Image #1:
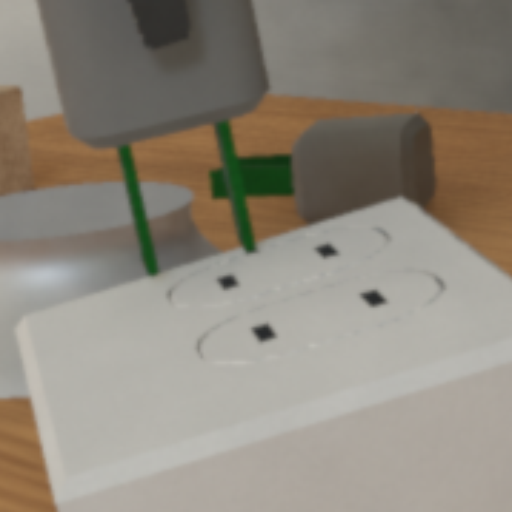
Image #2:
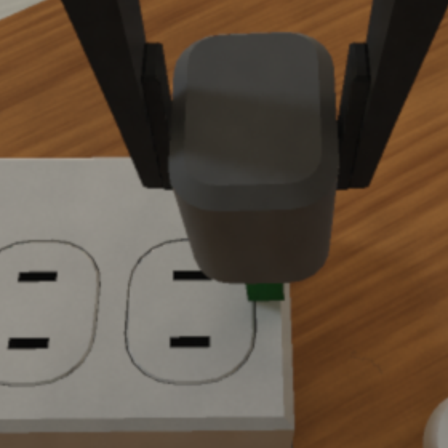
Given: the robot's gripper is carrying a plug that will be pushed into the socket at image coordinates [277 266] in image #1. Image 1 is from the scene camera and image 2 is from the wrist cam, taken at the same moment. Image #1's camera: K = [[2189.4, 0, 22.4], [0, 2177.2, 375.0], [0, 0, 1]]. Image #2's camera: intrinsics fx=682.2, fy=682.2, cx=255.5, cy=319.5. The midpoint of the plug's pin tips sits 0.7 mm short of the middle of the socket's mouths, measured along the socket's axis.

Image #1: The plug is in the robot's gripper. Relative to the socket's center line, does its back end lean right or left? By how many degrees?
right, 4°
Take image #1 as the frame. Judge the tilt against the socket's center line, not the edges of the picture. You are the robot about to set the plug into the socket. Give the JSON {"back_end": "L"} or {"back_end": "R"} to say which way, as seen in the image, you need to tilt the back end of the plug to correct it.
{"back_end": "L"}
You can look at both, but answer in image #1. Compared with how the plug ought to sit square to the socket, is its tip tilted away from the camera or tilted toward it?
Away from the camera
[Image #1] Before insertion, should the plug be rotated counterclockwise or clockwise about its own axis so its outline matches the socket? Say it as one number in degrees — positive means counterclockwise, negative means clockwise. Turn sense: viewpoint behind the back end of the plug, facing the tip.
1
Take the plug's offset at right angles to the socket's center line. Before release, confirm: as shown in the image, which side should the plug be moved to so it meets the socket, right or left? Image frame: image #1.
Right
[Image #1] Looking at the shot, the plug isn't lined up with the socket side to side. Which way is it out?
Left
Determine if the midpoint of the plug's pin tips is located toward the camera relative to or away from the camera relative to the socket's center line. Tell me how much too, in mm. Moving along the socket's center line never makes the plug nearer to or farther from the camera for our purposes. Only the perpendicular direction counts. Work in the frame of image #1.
away, 12.2 mm
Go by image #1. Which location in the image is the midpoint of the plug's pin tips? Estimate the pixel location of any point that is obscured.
[199, 259]
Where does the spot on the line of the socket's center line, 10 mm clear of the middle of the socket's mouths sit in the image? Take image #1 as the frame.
[255, 190]
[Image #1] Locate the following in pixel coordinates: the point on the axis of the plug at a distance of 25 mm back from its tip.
[158, 72]
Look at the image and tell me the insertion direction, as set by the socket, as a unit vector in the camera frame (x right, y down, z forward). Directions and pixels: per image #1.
[0.30, 0.92, 0.26]
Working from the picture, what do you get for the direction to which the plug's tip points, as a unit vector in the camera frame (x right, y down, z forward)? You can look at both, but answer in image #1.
[0.23, 0.92, 0.30]
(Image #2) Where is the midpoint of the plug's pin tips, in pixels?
[265, 264]
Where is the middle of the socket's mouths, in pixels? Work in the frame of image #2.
[191, 307]
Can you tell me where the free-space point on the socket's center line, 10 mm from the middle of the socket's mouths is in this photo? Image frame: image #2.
[185, 280]
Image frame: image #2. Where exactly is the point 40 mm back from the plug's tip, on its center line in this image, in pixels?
[253, 123]
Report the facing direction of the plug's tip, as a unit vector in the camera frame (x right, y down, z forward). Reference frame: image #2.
[0.05, 0.35, 0.93]
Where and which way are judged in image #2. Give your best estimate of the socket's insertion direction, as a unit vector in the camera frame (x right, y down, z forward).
[0.00, 0.41, 0.91]
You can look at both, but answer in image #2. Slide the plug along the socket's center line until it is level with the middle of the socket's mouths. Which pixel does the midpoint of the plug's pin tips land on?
[265, 266]
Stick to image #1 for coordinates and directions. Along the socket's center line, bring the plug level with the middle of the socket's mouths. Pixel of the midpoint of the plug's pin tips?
[201, 264]
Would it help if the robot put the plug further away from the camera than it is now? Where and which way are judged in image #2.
No
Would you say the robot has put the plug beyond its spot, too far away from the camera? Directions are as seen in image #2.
Yes
